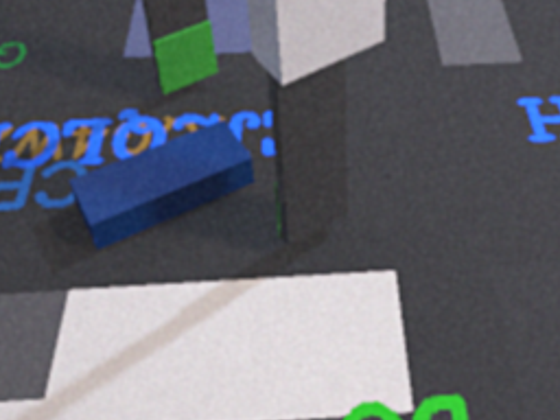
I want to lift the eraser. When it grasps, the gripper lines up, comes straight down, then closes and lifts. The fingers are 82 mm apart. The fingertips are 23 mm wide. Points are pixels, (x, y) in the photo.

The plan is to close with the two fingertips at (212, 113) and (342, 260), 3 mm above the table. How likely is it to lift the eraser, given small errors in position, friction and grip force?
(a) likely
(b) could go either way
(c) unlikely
b
